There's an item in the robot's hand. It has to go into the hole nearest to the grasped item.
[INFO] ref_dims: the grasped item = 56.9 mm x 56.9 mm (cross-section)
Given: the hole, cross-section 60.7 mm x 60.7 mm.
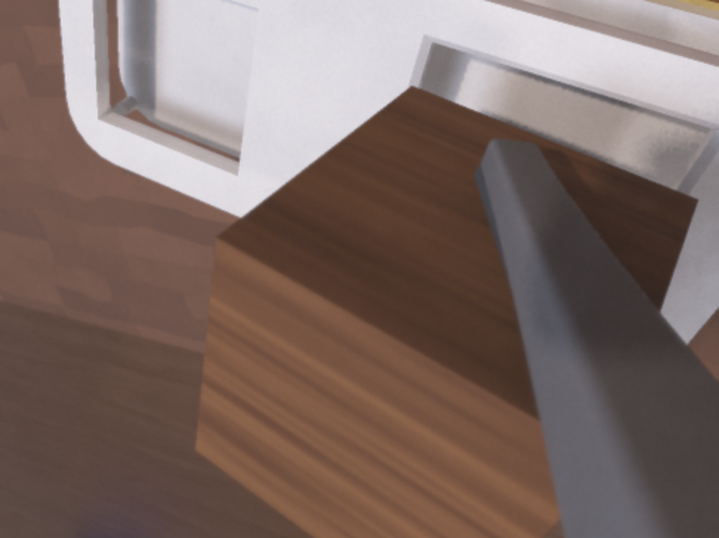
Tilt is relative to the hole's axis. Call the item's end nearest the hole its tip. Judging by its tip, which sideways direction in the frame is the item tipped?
Right
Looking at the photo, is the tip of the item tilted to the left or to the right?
To the right.
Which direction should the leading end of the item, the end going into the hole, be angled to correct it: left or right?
left
